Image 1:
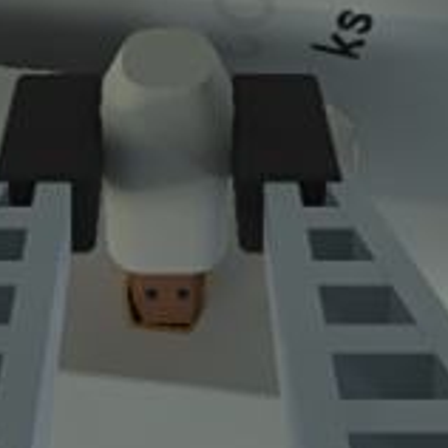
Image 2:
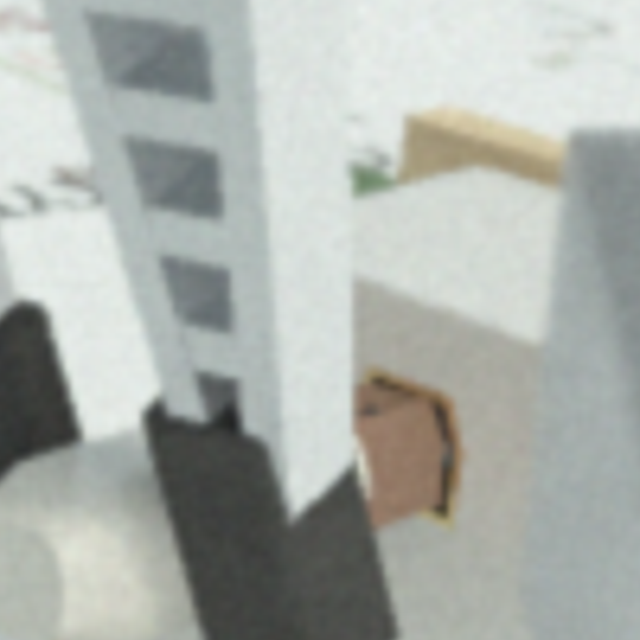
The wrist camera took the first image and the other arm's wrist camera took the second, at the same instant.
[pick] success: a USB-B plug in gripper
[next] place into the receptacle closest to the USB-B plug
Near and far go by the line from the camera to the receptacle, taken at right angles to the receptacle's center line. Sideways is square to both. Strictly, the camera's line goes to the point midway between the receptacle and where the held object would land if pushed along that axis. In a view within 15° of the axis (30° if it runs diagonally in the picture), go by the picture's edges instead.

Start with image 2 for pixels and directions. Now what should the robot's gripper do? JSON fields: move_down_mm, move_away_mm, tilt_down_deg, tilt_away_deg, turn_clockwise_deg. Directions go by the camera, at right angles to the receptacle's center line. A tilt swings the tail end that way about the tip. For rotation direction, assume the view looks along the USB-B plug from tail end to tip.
{"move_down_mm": 0.3, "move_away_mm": -0.1, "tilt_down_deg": 1, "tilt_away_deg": 0, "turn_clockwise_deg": 8}
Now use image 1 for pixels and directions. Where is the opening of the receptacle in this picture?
(165, 293)
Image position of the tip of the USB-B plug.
(167, 293)
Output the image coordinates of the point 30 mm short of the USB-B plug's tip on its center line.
(167, 123)
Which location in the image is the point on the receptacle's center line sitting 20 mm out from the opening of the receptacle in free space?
(163, 183)
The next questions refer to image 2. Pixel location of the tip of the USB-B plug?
(398, 440)
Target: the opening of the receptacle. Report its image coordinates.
(402, 443)
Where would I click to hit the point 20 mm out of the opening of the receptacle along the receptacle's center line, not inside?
(224, 510)
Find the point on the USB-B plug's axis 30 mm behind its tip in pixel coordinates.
(116, 540)
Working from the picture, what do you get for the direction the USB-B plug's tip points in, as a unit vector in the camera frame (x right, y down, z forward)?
[0.69, -0.09, 0.72]
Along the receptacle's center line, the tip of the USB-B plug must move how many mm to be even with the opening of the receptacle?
0.2 mm
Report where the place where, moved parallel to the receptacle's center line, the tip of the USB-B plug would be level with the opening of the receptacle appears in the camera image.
(399, 439)
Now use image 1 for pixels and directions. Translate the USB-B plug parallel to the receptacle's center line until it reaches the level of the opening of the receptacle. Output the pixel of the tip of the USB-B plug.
(167, 294)
